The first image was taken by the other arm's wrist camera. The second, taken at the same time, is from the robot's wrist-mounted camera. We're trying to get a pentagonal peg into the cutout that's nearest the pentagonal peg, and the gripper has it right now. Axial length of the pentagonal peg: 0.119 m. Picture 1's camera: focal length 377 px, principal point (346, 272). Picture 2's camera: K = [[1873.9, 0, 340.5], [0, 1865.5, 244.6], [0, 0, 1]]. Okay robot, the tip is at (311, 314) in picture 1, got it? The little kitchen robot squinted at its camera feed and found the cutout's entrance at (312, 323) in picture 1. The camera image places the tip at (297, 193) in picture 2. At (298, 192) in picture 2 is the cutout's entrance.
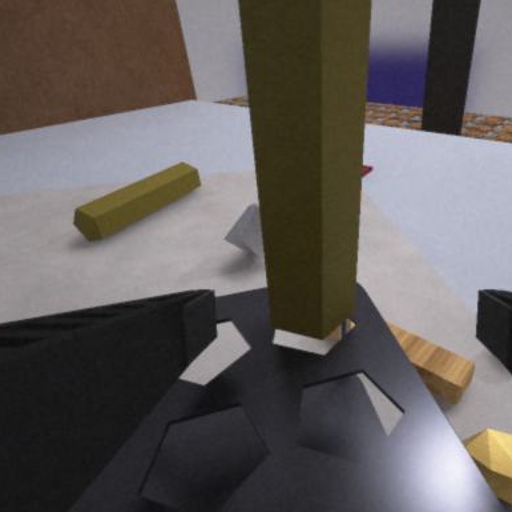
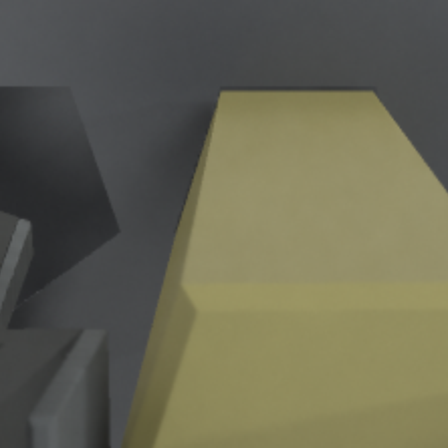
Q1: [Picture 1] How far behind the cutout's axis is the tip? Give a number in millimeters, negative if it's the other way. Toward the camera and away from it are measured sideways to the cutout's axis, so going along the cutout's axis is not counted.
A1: 0
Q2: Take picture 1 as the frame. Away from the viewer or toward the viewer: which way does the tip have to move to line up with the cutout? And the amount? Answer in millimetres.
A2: 0 mm
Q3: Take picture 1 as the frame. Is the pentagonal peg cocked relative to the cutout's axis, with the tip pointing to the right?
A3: No
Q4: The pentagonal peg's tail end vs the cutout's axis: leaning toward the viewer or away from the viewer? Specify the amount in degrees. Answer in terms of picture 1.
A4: 0°
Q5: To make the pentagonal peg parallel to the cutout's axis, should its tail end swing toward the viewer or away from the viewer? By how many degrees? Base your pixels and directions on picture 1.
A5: 0°
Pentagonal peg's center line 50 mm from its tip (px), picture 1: (307, 166)
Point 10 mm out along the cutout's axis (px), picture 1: (310, 300)
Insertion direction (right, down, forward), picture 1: [0.01, 0.83, 0.56]
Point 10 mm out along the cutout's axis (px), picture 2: (296, 204)
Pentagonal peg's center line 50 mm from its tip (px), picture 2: (309, 271)
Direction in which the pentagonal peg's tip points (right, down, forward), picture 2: [-0.05, -0.17, 0.99]
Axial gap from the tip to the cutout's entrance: 4 mm
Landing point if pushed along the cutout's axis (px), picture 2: (297, 188)
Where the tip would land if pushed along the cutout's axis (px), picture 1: (311, 322)
